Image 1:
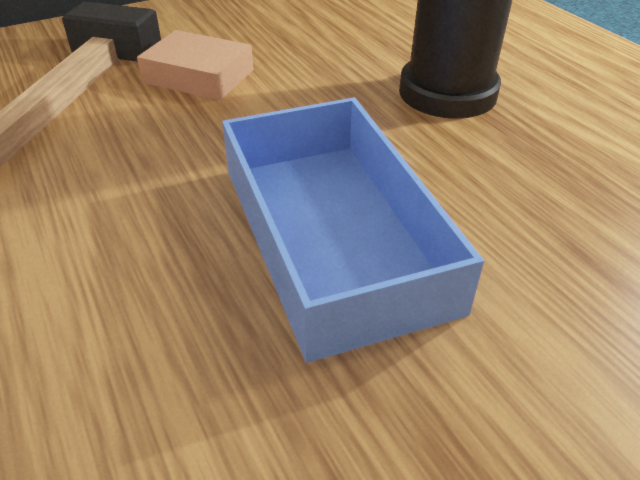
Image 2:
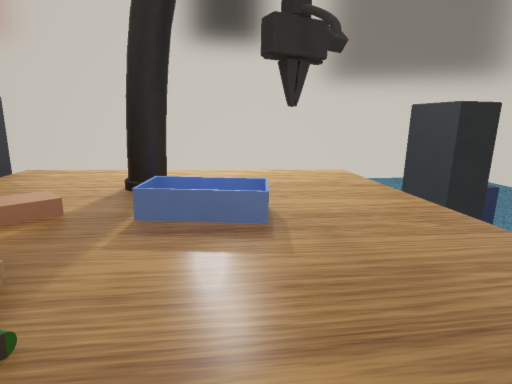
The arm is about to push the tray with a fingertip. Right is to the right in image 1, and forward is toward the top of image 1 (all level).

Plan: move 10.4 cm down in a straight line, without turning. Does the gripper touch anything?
No
